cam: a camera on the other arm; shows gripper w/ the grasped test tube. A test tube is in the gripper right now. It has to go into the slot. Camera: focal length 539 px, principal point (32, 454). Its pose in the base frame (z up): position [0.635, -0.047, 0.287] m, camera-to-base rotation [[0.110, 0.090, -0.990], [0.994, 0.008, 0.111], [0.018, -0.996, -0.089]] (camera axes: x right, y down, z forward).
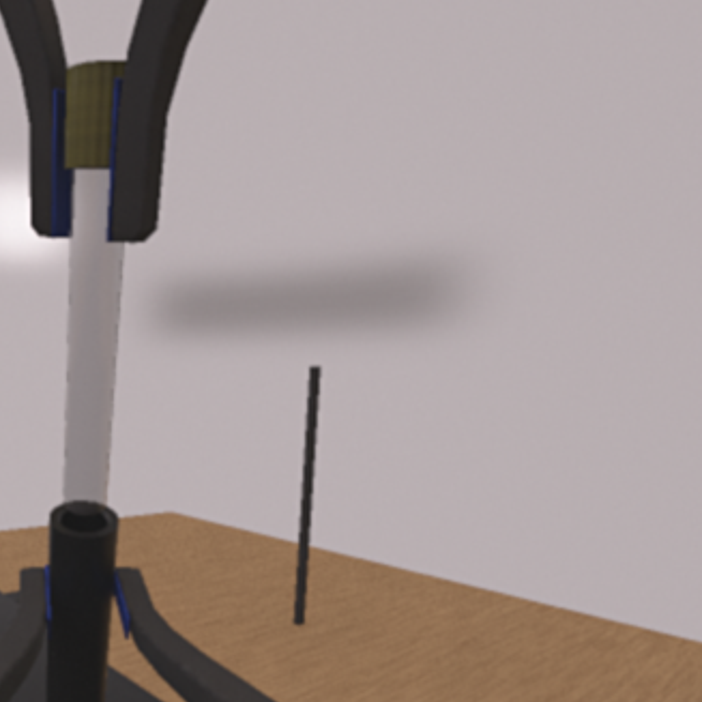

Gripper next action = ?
It's lined up and straight, so guide it straight in.
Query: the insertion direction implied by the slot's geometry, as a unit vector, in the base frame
[-0.34, 0.05, -0.94]
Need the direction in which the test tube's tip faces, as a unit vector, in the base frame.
[-0.34, 0.05, -0.94]
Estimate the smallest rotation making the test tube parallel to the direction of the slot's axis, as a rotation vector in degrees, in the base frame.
[0, 0, 0]
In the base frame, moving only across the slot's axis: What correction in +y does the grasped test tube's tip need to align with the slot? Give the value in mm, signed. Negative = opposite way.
0
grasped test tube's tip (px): (84, 504)
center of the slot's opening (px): (83, 517)
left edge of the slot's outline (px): (60, 516)
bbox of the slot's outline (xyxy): [60, 505, 107, 530]
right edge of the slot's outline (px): (107, 519)
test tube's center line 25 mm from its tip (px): (89, 399)
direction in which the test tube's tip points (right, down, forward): [0.00, 0.90, 0.43]
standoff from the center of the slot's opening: 3 mm
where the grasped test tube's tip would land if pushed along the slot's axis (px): (83, 517)
